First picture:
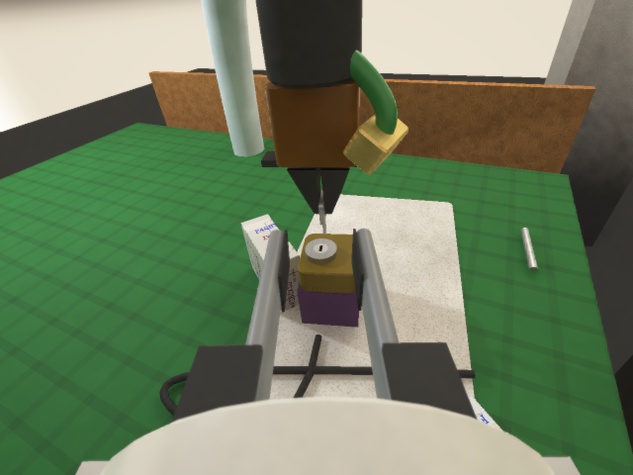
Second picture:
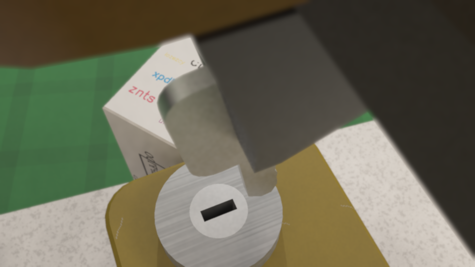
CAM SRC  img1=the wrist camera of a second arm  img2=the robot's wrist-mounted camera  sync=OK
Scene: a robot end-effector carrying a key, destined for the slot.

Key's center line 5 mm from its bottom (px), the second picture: [262, 180]
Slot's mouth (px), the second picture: [218, 210]
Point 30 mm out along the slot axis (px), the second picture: [212, 144]
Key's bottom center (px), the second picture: [264, 189]
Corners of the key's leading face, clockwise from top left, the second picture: [256, 186], [266, 182], [271, 191], [261, 196]

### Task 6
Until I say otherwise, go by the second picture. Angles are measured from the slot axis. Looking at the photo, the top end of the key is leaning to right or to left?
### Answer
left

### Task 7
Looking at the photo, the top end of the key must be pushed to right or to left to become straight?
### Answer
right
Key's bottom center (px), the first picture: [325, 233]
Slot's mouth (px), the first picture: [320, 248]

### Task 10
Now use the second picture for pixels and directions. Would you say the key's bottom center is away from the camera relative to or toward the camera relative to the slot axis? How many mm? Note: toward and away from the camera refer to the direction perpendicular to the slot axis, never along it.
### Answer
Away, 1 mm

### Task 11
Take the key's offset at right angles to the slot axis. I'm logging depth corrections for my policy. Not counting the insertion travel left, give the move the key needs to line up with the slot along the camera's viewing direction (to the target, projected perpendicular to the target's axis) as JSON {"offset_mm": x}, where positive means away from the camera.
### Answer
{"offset_mm": -1}
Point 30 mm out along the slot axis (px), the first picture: [318, 222]
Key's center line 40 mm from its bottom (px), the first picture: [322, 201]
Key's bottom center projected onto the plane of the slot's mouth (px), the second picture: [261, 208]
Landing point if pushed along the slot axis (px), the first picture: [325, 242]
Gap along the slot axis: 10 mm
